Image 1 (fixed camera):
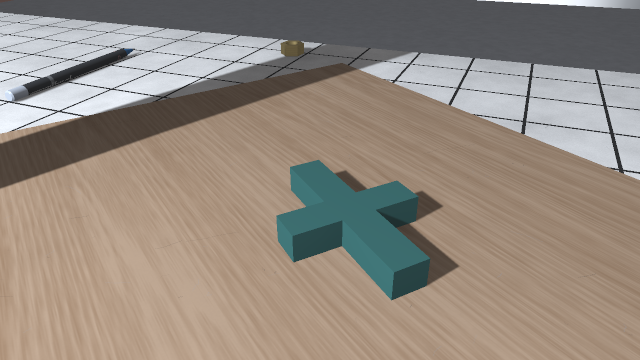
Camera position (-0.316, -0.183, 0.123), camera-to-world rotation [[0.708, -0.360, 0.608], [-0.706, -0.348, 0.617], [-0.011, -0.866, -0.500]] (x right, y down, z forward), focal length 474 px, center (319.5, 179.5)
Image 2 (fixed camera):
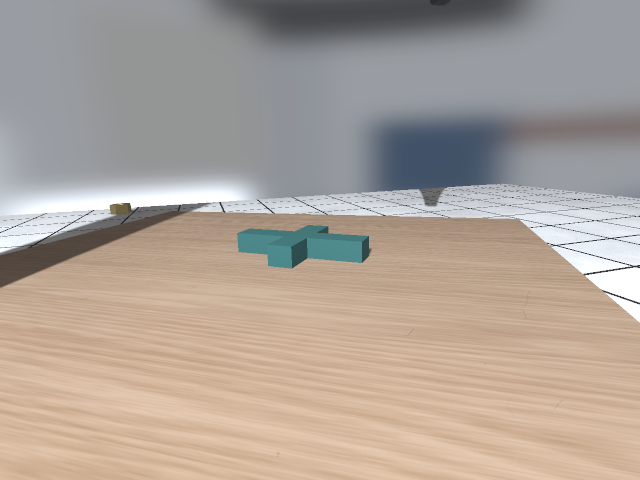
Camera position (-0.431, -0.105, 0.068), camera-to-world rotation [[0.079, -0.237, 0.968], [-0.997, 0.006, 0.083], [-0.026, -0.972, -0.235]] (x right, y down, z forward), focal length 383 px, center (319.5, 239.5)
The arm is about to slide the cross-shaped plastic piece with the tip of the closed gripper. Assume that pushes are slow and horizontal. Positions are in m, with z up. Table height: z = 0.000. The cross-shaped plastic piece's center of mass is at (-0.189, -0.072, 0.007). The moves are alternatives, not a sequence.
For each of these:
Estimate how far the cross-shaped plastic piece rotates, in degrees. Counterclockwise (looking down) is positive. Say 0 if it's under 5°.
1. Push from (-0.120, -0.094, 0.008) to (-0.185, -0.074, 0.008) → 0
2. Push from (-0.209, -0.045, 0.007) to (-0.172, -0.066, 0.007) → -34
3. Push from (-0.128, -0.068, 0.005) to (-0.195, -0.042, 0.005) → 32
